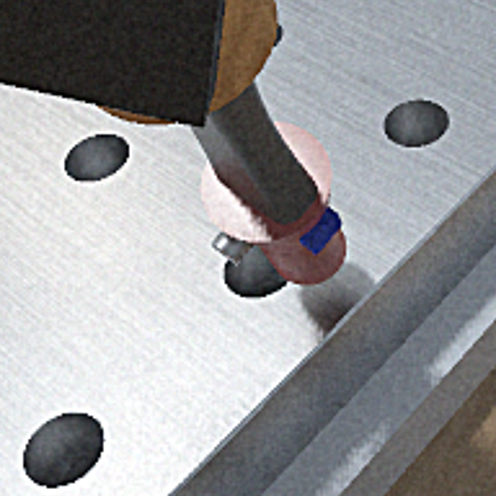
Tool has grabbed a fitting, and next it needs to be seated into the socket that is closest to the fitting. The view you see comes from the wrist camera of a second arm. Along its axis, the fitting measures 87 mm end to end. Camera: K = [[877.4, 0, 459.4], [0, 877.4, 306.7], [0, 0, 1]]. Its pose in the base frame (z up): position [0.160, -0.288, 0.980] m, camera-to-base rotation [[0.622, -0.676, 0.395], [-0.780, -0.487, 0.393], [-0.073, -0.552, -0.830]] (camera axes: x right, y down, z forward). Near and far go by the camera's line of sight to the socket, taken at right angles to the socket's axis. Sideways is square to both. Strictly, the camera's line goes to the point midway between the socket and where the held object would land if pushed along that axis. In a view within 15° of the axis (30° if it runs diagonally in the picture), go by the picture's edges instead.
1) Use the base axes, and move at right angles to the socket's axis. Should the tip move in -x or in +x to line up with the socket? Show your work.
Move right ≈ -8.3 mm, along [0.88, -0.47, 0.00]
Move away from the camera ≈ 6.7 mm, along [0.47, 0.88, 0.00]
x: -8.3 × 0.88 + 6.7 × 0.47 = -4.2 mm
Final answer: -x
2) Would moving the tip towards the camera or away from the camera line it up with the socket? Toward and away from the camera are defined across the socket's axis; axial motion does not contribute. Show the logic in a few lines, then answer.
Tip at (310, 251), socket at (259, 268)
Gap along the axis ≈ 7.5 mm
Pushed straight in, it lands at (320, 279)
Its miss has a component of 32.8 px towards the camera
Scale that way ≈ 4.87 px/mm
Offset = 32.8 / 4.87 = 6.7 mm
Final answer: away
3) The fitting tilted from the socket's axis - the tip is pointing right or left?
right
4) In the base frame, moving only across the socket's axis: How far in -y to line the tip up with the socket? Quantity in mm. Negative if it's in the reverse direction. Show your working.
Move right ≈ -8.3 mm, along [0.88, -0.47, 0.00]
Move away from the camera ≈ 6.7 mm, along [0.47, 0.88, 0.00]
y: -8.3 × -0.47 + 6.7 × 0.88 = 9.8 mm
Final answer: -9.8
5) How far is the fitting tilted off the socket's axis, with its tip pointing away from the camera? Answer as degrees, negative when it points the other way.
14
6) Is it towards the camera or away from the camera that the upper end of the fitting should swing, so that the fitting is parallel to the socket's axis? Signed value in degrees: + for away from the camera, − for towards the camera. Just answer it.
14
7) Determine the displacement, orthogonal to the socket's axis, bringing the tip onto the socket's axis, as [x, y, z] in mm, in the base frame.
[-4.1, 9.8, 0.0]
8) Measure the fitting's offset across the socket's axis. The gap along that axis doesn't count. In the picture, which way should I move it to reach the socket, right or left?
left
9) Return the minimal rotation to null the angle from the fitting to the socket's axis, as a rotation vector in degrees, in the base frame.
[-9, 12, 0]
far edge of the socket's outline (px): (249, 242)
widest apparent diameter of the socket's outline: 75 px
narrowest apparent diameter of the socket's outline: 56 px
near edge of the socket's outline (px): (269, 295)
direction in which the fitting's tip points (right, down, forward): [0.07, 0.32, 0.95]
